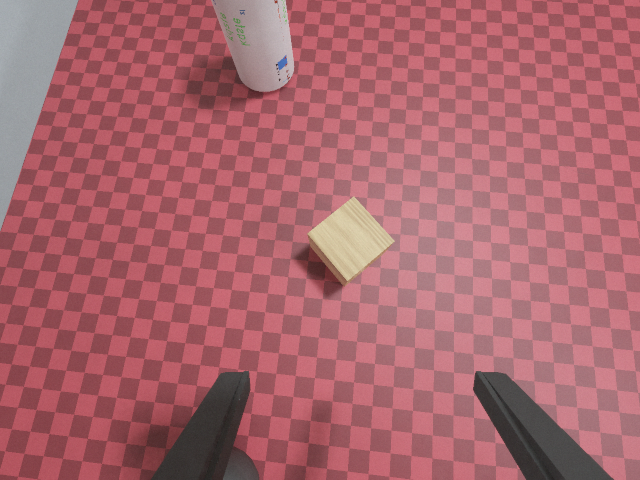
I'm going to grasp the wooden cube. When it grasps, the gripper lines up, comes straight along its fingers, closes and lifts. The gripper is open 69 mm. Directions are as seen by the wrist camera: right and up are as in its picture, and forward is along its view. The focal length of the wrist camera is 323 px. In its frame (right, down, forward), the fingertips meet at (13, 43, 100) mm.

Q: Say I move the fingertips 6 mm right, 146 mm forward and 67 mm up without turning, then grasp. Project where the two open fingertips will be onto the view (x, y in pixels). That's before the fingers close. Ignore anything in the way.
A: (299, 209) and (389, 208)

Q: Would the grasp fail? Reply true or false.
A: true
